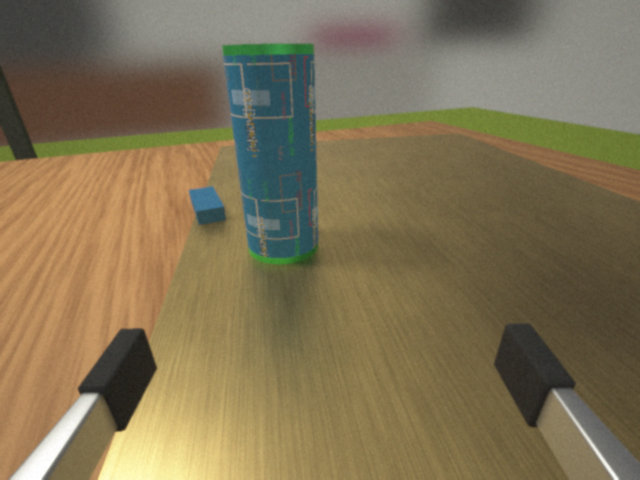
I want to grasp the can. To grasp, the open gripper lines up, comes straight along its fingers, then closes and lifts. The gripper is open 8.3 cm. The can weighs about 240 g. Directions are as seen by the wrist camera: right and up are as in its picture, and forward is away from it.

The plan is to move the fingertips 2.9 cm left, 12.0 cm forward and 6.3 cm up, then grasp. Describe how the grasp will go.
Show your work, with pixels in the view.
Open fingertips: (201, 176) and (343, 173)
Their height above the table: 6.7 cm
Way in: clear.
Between the pads: nothing. They close 0.8 cm short of it.
Answer: The fingers miss it, and close on air.

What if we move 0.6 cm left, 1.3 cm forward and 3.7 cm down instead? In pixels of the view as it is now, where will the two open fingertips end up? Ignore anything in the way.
(153, 466) and (453, 463)
